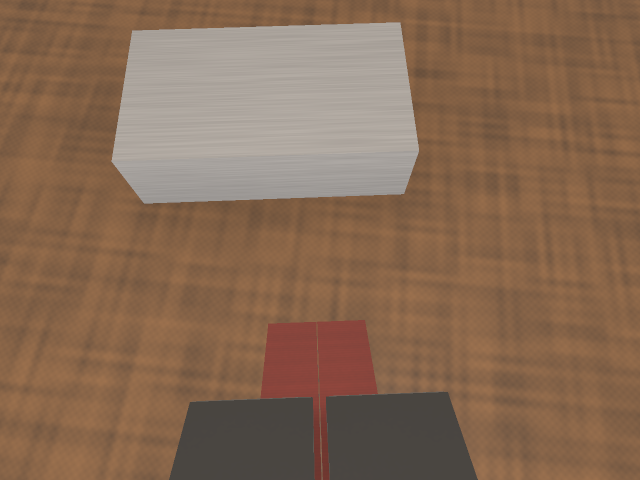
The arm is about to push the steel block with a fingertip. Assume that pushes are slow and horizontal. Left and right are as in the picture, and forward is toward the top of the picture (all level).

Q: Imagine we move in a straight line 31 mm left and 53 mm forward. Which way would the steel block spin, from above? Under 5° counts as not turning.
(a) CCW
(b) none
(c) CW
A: c

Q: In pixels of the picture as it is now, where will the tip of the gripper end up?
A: (204, 144)

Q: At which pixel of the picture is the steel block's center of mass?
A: (270, 113)

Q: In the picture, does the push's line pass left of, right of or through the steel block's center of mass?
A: Left of it

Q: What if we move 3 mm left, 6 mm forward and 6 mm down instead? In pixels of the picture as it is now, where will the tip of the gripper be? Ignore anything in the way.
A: (305, 322)
